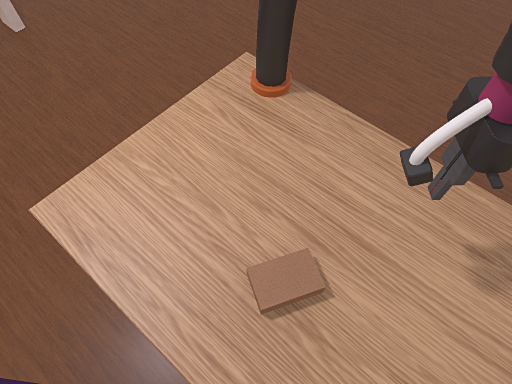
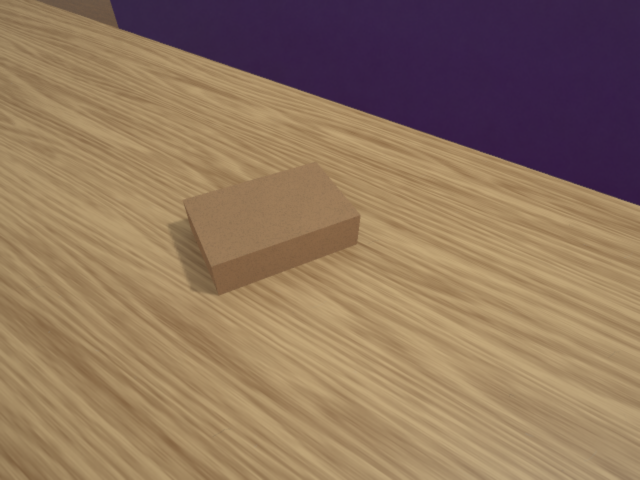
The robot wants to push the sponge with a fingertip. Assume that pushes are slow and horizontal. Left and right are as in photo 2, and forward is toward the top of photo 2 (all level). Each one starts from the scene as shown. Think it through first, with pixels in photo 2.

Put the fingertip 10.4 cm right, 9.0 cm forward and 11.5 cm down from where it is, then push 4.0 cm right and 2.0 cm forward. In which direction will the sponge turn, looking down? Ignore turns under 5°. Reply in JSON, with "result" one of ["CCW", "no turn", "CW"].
Center of mass: (271, 222)
Path: (147, 229) to (214, 209)
Looking along the push, its line passes 2.1 cm left of the center of mass.
Pushing on the left turns it clockwise.
Answer: {"result": "CW"}

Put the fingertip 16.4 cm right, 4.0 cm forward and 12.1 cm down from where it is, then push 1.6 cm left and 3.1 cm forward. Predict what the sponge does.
Center of mass: (271, 222)
Path: (229, 298) to (211, 258)
Looking along the push, its line passes 4.8 cm left of the center of mass.
Pushing on the left turns it clockwise.
Answer: It slides, and turns clockwise by about 20° (seen from above).
